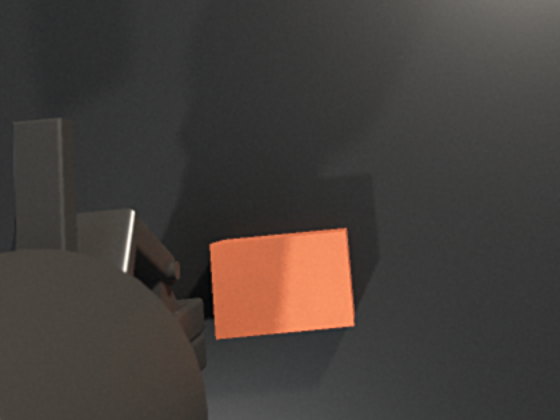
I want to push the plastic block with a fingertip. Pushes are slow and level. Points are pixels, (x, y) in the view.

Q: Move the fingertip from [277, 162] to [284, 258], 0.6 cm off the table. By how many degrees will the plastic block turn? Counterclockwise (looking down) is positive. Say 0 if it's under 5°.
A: 0
